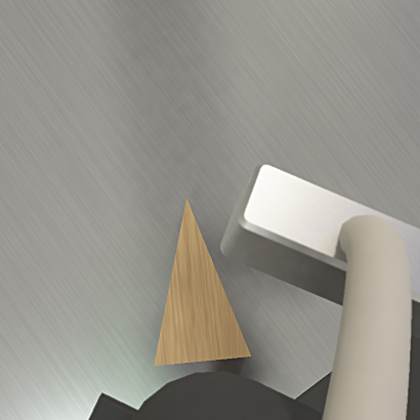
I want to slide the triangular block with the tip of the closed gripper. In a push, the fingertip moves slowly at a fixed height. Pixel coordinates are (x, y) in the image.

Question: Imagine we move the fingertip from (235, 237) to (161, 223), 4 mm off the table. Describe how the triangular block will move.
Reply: It slides, and turns counterclockwise by about 25° (seen from above).
